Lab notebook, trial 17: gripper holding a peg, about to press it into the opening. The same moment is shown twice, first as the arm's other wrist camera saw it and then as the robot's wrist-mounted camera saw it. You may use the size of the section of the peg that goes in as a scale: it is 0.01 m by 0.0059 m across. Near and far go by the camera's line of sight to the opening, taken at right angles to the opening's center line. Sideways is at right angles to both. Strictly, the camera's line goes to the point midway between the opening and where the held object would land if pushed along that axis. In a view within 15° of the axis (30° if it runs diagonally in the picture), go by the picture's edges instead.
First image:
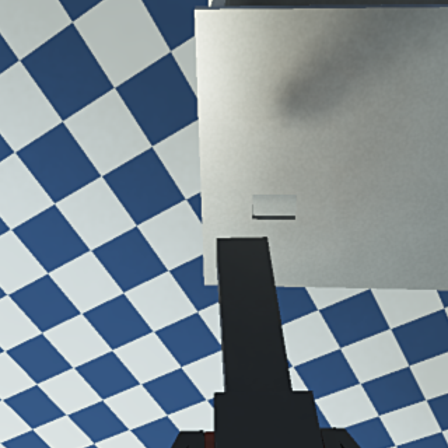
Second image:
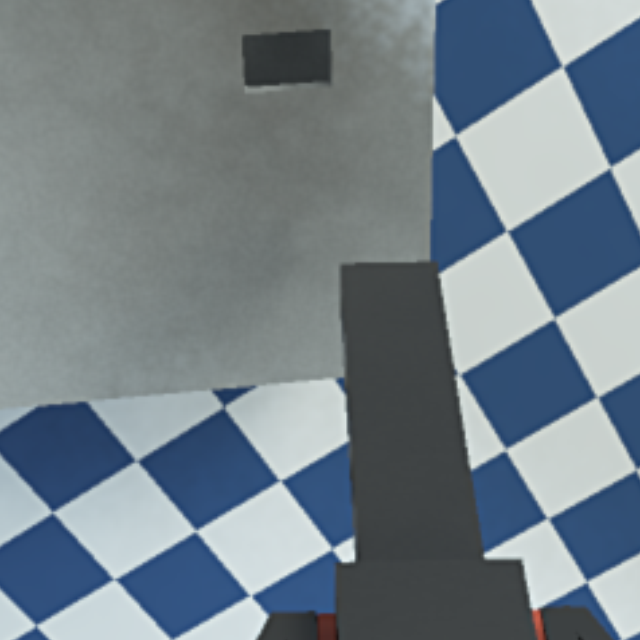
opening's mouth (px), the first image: (274, 207)
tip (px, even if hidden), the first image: (241, 250)
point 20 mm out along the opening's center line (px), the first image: (271, 252)
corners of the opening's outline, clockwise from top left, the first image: (252, 194), (296, 194), (295, 220), (252, 219)
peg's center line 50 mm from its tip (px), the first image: (259, 413)
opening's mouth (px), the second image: (287, 61)
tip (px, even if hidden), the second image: (388, 286)
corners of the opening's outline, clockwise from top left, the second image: (241, 35), (330, 28), (332, 86), (244, 93)
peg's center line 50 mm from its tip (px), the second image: (421, 599)
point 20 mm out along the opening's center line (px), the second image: (307, 119)
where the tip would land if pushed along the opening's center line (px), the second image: (339, 154)
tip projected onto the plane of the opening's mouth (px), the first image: (250, 160)

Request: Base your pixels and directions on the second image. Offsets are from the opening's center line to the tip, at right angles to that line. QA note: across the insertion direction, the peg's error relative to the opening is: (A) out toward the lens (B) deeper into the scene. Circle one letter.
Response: B

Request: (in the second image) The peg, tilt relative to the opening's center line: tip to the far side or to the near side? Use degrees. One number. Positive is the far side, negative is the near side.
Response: -1.5

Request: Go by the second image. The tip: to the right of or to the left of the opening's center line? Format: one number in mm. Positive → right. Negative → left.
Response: +2.1

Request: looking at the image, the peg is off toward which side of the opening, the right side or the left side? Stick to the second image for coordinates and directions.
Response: the right side

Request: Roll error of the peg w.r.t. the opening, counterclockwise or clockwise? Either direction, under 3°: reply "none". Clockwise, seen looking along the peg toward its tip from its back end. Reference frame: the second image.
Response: none

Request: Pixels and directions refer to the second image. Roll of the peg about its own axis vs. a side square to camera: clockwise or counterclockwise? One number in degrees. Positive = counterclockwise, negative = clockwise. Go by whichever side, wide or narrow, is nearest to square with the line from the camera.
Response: -6.9

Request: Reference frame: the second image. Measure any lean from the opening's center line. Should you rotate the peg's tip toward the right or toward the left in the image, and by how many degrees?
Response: Toward the left, 7.0°

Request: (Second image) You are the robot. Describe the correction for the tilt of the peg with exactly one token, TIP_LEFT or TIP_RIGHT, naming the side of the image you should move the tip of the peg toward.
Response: TIP_LEFT

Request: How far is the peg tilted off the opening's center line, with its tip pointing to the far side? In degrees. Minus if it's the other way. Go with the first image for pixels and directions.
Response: +3.9

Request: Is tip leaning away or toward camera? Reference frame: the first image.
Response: away
